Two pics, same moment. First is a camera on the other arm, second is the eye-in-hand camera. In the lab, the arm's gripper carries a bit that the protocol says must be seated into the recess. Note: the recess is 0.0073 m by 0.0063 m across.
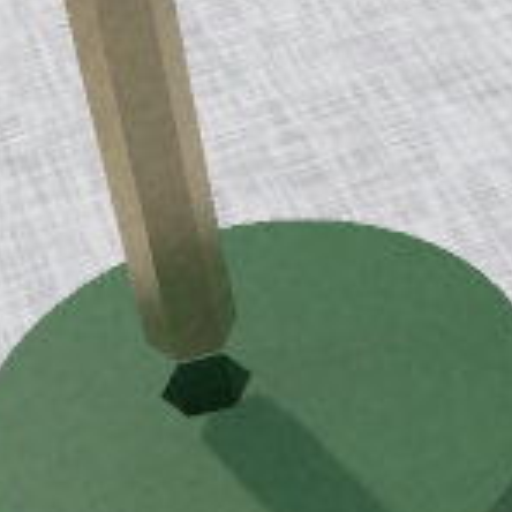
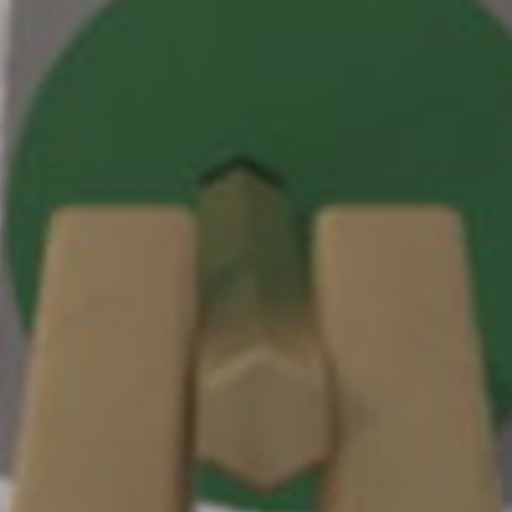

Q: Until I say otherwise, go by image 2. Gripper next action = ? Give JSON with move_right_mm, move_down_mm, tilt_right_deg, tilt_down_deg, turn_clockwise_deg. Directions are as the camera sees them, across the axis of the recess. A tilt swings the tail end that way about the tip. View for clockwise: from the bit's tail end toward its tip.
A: {"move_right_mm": 0.1, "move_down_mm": 0.0, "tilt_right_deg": -1, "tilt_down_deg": 0, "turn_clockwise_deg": 3}
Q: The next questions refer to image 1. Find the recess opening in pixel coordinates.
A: [206, 384]
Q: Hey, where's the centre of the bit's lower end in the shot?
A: [192, 333]
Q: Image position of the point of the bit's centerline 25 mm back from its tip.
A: [131, 56]
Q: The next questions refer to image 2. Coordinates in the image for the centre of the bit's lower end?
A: [240, 213]
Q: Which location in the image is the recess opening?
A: [241, 203]
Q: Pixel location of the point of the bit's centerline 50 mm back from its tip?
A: [256, 354]
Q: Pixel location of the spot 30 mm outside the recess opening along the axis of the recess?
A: [239, 270]
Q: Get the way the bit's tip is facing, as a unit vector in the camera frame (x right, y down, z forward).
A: [-0.02, 0.05, 1.00]
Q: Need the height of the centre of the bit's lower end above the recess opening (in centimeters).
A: 0.52 cm
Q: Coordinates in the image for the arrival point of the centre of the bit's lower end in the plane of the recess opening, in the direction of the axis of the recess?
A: [240, 203]
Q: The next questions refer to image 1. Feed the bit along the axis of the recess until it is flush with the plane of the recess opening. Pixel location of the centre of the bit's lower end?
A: [205, 384]
